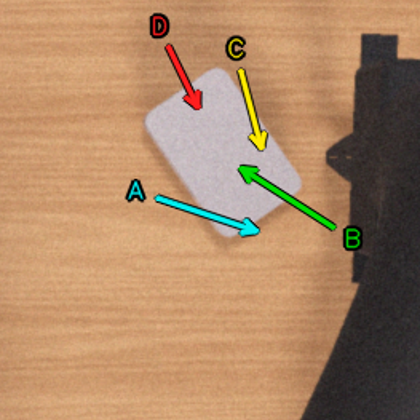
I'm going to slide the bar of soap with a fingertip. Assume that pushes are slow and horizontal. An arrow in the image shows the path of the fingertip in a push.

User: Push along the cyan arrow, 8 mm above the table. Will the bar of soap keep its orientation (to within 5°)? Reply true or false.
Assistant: false
